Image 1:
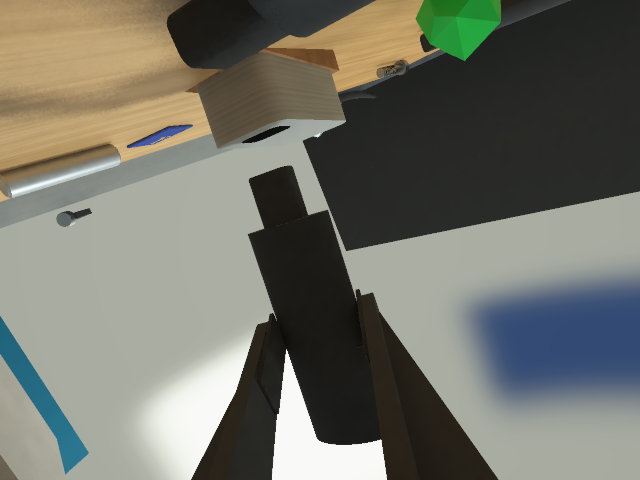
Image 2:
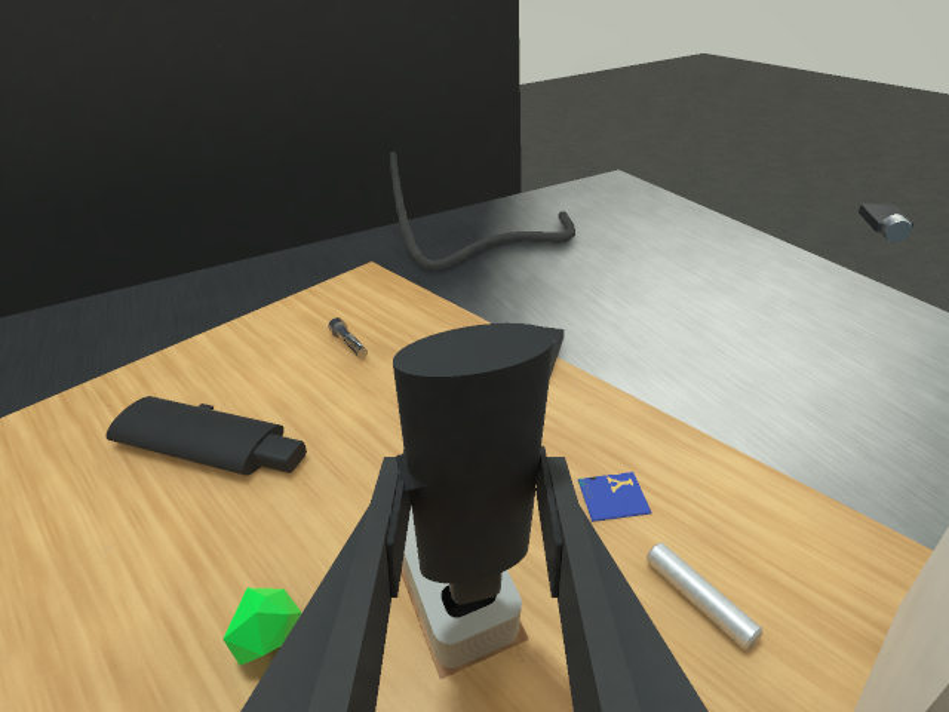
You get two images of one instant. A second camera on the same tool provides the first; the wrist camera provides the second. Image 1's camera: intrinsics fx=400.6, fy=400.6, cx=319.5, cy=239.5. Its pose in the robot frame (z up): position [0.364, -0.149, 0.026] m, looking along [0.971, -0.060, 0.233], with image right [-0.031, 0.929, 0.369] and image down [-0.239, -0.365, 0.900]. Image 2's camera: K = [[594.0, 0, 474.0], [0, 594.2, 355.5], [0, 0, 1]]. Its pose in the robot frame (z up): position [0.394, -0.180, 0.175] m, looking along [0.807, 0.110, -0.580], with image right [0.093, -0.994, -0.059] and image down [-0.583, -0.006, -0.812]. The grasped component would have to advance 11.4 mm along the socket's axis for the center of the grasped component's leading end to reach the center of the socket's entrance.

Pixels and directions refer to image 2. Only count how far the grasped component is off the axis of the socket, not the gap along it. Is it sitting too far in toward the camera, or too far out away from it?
Too far in toward the camera

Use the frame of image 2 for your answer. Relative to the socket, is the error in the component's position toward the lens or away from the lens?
Toward the lens

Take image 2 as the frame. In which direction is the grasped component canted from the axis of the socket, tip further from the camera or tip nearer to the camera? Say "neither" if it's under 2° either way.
neither

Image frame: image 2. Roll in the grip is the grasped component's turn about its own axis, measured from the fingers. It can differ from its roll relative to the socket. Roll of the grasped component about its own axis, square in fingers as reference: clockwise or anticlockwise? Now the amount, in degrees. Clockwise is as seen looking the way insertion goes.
Anticlockwise, 14.5°

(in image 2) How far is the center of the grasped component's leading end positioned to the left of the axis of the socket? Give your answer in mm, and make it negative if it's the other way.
-1.7

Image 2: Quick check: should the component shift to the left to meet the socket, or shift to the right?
It should shift to the left.

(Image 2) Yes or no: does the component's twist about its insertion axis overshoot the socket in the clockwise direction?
Yes

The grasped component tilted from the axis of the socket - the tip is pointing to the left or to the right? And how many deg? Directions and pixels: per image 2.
0.0°

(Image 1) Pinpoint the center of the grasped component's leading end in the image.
(270, 172)

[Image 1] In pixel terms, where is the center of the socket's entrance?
(265, 134)

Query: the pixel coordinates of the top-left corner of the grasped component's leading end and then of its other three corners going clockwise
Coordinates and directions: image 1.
(246, 179), (282, 166), (293, 165), (258, 177)

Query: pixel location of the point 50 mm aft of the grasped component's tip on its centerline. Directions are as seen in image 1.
(320, 325)

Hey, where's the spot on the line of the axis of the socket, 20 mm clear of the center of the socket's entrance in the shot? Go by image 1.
(286, 197)

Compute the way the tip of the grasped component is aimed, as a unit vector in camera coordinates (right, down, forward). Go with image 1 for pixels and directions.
[-0.30, -0.95, -0.11]

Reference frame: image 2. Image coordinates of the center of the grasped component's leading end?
(474, 586)

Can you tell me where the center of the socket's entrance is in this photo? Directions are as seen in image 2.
(468, 594)

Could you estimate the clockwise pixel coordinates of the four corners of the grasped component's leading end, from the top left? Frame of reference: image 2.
(448, 579), (493, 568), (501, 594), (455, 606)

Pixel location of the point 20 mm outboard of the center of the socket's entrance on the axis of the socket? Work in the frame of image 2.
(468, 560)

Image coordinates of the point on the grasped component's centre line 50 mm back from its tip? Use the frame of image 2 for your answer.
(475, 479)

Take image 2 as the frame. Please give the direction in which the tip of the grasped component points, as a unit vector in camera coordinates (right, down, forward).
[0.00, 0.72, 0.69]

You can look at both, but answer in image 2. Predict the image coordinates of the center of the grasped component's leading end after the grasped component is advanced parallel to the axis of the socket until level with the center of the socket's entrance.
(474, 605)

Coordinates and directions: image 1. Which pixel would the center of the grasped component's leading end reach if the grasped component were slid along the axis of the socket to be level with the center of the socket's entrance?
(258, 135)
